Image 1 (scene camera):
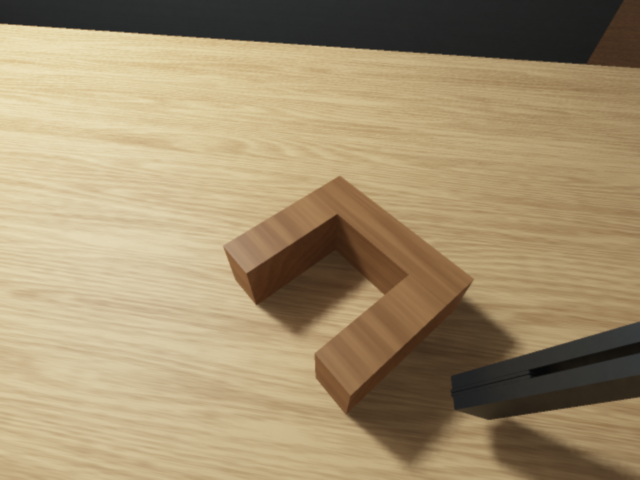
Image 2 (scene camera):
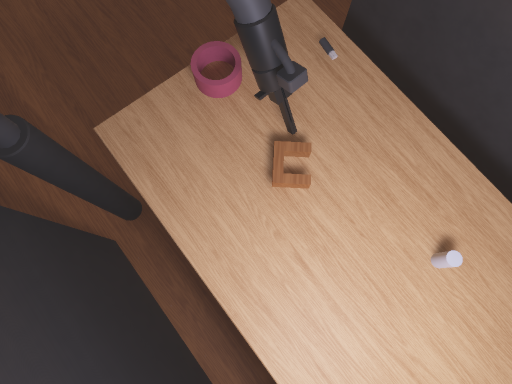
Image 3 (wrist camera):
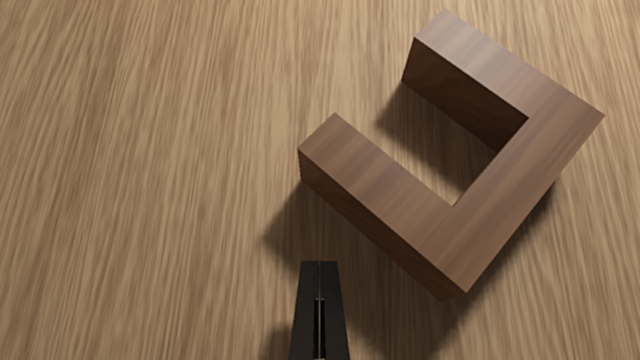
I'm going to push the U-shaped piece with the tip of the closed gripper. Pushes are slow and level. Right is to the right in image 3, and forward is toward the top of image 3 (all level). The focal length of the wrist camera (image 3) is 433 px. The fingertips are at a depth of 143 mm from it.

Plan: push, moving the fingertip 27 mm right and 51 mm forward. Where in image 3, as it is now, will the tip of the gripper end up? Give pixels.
(391, 145)

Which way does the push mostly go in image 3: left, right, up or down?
up

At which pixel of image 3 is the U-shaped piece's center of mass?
(455, 159)

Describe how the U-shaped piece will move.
It slides, and turns clockwise by about 25° (seen from above).

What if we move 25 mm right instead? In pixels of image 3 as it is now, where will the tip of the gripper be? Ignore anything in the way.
(395, 284)

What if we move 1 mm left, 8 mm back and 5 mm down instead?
(316, 310)

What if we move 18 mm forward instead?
(319, 231)

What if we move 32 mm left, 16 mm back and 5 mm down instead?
(222, 336)

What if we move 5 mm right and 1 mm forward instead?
(334, 282)
